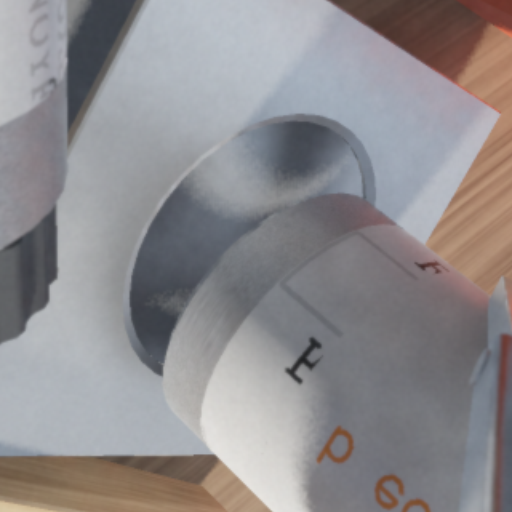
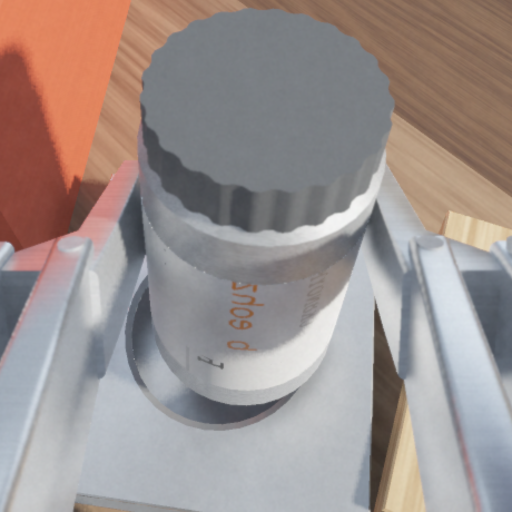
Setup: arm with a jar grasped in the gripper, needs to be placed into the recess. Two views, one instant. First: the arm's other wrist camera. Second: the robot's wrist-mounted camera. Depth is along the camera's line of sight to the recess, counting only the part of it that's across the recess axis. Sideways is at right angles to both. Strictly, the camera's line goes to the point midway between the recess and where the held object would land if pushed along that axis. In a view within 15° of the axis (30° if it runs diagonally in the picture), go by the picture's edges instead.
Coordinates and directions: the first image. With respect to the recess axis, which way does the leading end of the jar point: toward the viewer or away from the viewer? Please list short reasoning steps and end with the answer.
If it were straight, the jar would be seen about 53° from end-on
It's seen about 61° from end-on
Its back end leans 61 - 53 = 8° away from the viewer, so its leading end points toward the viewer
Answer: Toward

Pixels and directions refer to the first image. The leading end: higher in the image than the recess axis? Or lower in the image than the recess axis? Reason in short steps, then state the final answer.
Leading end at (273,305), recess at (261,255)
Gap along the axis ≈ 6.9 mm
Pushed straight in, it lands at (249,285)
Its miss has a component of 31.2 px toward the bottom of the picture
Scale that way ≈ 5.67 px/mm
Offset = 31.2 / 5.67 = 5.5 mm
Answer: Lower

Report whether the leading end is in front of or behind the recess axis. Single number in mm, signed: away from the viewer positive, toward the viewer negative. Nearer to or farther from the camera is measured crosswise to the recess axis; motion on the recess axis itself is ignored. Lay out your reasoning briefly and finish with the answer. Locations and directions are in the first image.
The first image: leading end at (273,305), recess at (261,255)
The second image: leading end at (242,315), recess at (221,325)
Let g be the gap along the axis, d the offset away from the first image's camera, and s the offset downward in the first image
s ≈ 5.5 mm
In the first image it looks 7.1 mm out along the axis: 0.78 g + 0.63 d - 0.01 s = 7.1
In the second image it looks 6.2 mm across the axis (right is positive): 0.57 d + 0.82 s = 6.2
Solving: g = 6.8 mm, d = 3.0 mm
Answer: 3.0
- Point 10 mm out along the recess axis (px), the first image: (297,283)
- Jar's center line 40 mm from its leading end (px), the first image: (438,449)
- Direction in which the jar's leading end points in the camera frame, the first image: [-0.73, -0.57, 0.37]
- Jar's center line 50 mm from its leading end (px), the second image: (253,211)
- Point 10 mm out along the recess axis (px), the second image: (219,312)
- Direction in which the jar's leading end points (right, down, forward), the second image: [-0.06, 0.71, 0.70]
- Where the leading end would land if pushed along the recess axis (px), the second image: (243,324)

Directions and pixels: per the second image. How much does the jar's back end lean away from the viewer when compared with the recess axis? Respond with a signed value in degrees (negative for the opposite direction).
5

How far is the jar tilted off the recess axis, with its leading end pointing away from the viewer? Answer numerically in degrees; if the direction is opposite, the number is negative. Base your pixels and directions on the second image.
-5
